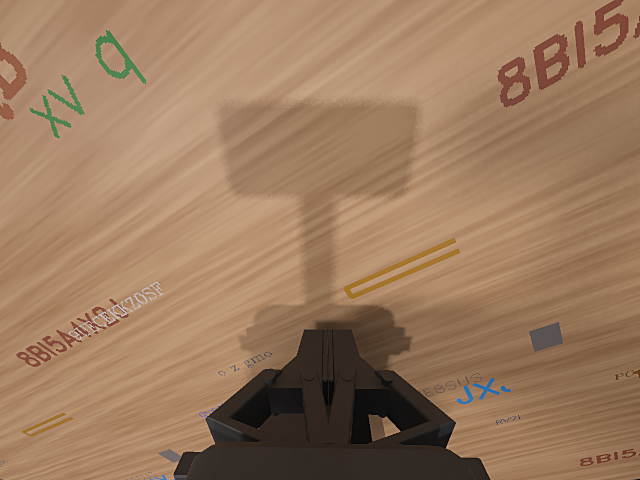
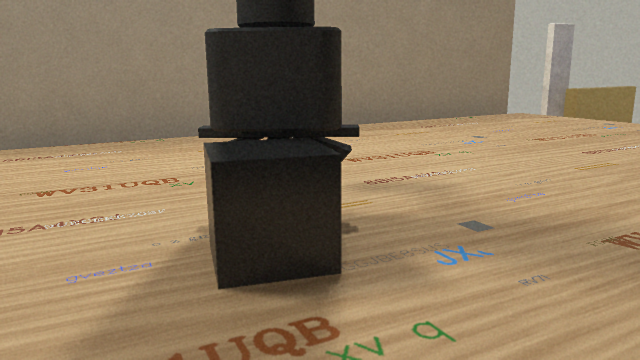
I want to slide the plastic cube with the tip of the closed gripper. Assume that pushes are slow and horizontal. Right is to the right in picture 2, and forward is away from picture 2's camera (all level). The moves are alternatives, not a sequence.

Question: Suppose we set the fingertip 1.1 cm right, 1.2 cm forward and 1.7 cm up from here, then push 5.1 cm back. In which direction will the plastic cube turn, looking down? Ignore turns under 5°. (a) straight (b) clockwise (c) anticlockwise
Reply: b

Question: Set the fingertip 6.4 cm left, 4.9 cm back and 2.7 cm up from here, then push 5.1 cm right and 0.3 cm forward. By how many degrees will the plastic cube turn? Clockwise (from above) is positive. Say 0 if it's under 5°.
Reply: 30

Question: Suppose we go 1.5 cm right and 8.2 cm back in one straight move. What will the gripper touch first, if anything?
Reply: The plastic cube

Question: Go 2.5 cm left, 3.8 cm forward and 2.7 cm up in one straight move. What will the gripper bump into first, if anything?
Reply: Nothing
